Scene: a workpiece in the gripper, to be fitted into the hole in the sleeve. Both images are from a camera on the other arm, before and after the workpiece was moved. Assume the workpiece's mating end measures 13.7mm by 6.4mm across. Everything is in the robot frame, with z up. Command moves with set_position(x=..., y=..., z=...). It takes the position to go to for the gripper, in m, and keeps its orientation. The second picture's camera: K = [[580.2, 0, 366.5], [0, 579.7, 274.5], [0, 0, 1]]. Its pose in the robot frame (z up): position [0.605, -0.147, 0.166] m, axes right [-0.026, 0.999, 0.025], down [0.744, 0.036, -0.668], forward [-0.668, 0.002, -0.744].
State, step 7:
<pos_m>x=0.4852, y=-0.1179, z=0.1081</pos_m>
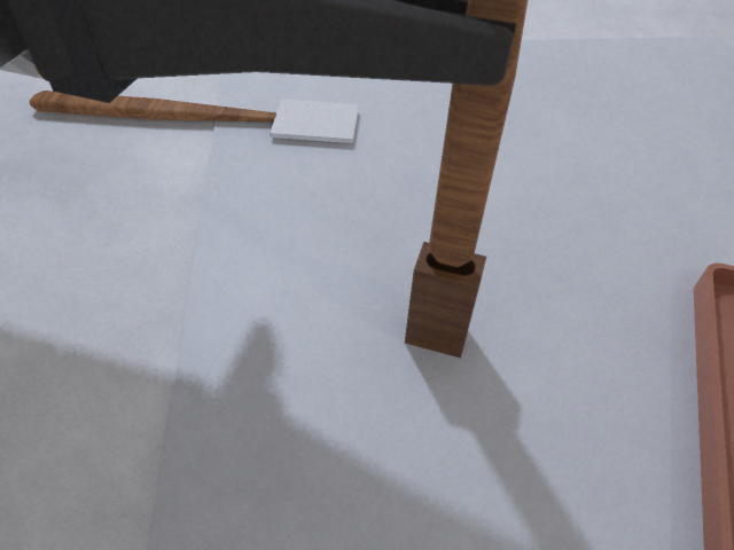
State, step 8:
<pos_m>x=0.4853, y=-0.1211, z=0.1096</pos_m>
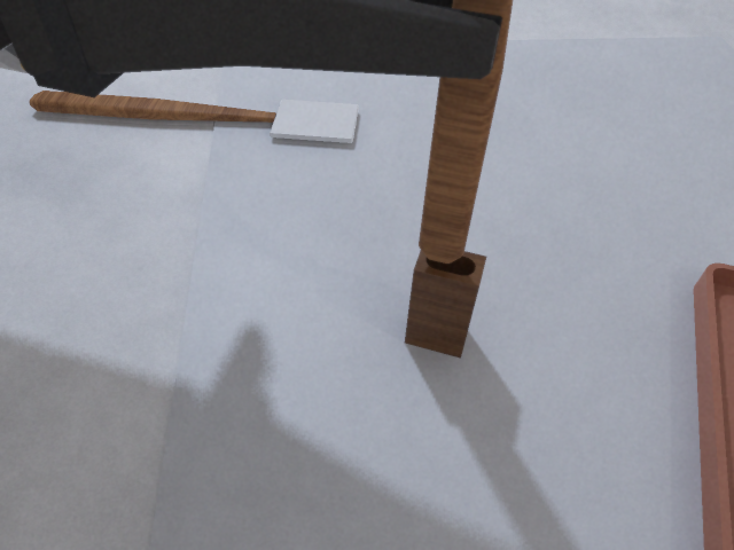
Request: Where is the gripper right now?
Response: x=0.4853, y=-0.1211, z=0.1096
